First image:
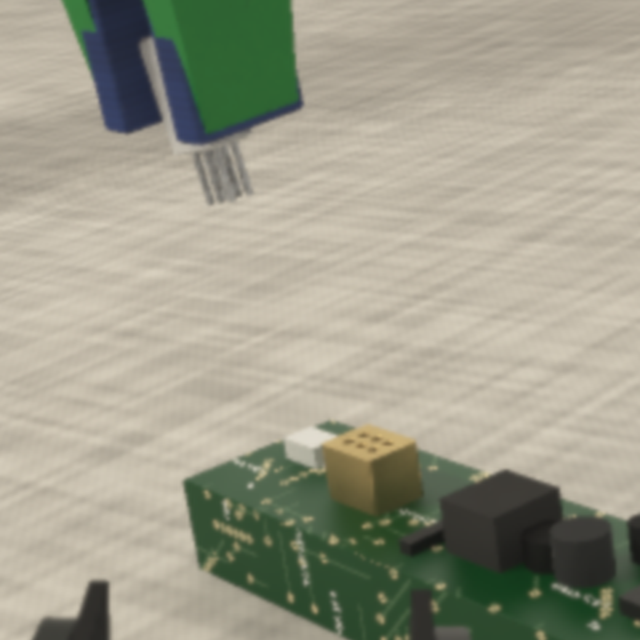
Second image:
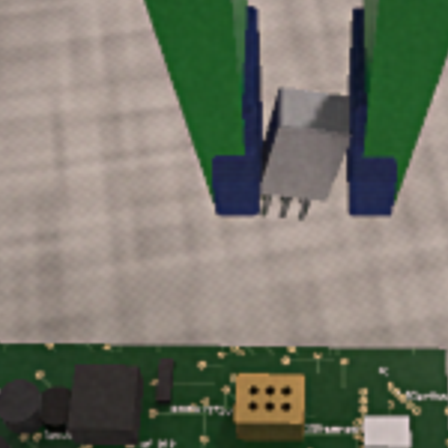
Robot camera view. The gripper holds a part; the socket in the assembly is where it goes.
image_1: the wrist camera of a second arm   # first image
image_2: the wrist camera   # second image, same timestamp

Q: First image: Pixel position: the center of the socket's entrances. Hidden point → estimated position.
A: [368, 442]

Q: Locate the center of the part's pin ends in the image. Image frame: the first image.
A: [230, 200]

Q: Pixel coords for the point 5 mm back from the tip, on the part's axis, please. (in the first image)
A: [218, 159]

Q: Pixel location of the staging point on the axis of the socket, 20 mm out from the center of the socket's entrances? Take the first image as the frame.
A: [345, 294]

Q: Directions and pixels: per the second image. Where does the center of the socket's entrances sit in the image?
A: [269, 398]

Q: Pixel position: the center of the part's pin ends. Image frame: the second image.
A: [282, 207]

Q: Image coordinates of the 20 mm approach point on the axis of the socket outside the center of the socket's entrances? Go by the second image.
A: [265, 344]

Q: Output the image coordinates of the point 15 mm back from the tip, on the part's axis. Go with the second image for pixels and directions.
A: [305, 140]

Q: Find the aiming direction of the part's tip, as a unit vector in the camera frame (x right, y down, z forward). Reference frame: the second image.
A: [-0.20, 0.51, 0.83]

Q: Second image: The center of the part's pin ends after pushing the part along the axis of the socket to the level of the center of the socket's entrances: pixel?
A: [286, 322]

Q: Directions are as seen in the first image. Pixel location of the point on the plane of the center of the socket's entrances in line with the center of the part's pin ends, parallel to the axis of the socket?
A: [277, 471]

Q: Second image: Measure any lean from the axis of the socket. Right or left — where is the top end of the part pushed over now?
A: It is pushed over to the right.

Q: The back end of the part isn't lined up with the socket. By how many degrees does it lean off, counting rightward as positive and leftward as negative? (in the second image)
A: +12°

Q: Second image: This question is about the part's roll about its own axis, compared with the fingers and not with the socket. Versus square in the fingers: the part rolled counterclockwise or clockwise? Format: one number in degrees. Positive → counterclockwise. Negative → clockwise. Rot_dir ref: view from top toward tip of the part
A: 0

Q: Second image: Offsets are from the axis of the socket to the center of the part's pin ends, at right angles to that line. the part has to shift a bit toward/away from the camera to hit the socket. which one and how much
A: toward, 13 mm

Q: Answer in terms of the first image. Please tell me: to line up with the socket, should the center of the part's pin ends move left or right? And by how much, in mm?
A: 12 mm right

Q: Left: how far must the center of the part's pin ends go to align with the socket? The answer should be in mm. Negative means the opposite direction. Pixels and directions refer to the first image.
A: -12
